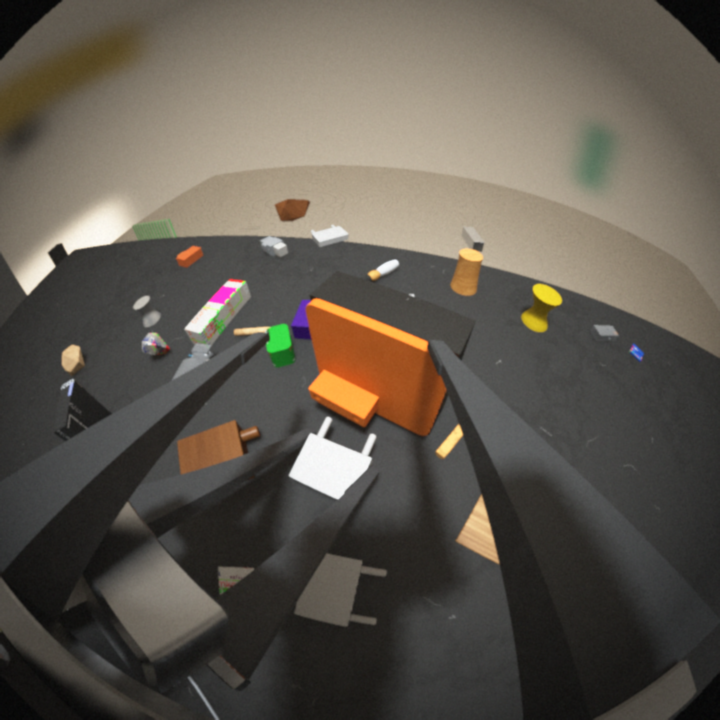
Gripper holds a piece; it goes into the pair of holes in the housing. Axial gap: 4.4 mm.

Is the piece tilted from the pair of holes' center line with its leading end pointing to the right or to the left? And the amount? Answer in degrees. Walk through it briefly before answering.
Leading end at (351, 426)
30 mm back along its center line: (330, 470)
If it were straight, that would be at (323, 465)
The difference has a component of 8.7 px to the right
At about 1.71 px/mm, that's 8.7 / 1.71 = 5.1 mm
Its tail end leans asin(5.1 / 30) = 10° that way, so its leading end points to the left
Answer: 10° left
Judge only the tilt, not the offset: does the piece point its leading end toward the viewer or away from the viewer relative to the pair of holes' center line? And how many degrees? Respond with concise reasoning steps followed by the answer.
If it were straight, the piece would be seen about 70° from end-on
It's seen about 75° from end-on
Its tail end leans 75 - 70 = 5° away from the viewer, so its leading end points toward the viewer
Answer: 5° toward
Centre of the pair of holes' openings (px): (335, 407)
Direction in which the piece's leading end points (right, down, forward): [0.40, -0.80, 0.44]
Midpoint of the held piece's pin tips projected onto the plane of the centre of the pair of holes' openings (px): (354, 421)
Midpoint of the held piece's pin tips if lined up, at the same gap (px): (331, 413)
